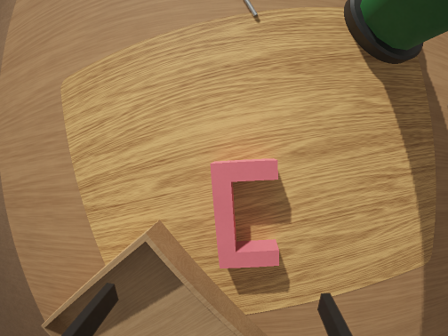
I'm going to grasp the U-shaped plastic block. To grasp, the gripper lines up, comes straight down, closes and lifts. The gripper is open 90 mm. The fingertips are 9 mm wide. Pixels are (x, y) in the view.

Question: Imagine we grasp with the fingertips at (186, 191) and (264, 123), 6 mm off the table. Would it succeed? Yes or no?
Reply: No
